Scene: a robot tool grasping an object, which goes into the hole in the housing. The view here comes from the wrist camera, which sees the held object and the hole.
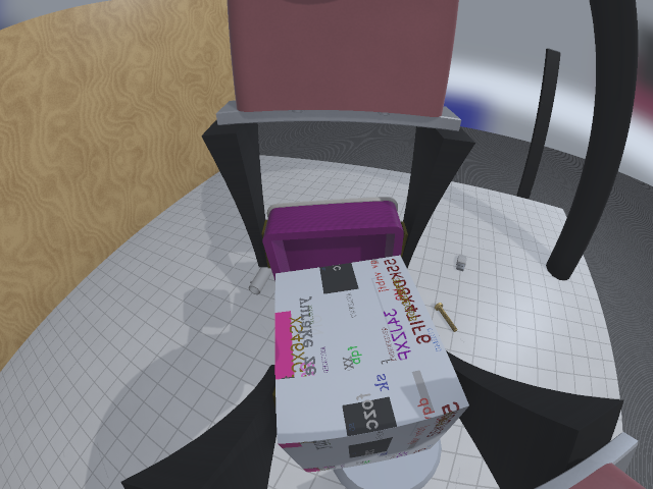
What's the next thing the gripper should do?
Swing the object's rear end 7° left and 7° to the far side, pivoting on its leading end. Shift the object 2.7 mm left and 3.4 mm to the far side. Then slide it straight in.

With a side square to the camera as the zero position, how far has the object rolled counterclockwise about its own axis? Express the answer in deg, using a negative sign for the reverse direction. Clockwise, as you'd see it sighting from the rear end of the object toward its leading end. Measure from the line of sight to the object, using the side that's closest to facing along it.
-5

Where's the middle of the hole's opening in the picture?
[336, 277]

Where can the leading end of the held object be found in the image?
[342, 306]

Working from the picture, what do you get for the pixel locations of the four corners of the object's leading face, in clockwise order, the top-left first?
[275, 273], [400, 255], [391, 329], [296, 345]

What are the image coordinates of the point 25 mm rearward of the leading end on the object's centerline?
[350, 345]

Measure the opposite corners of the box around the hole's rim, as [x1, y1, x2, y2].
[271, 233, 395, 310]

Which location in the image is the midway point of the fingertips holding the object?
[356, 368]

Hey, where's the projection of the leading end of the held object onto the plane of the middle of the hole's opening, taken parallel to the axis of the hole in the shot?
[340, 273]

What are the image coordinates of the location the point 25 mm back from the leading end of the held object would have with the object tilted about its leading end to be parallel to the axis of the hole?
[343, 349]

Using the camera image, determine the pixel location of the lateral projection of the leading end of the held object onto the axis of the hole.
[337, 310]

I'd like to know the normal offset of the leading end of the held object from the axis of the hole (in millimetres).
4.4
